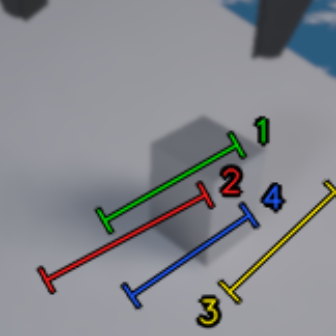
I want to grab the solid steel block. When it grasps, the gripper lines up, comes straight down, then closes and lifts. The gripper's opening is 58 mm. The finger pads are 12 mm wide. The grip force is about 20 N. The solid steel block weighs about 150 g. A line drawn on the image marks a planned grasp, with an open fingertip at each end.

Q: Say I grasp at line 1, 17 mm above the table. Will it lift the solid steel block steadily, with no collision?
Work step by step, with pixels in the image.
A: Open fingertips: (104, 220) and (236, 145)
Way in: clear.
The fingers overlap it by 16 mm from their tips.
Width at the pads: 23 mm
Once gripped, the pads press on it head-on.
Weight: about 150 g
Center of mass: (204, 189), 10 mm horizontally from the middle of where it's gripped
The pads can hold that.
Answer: Yes
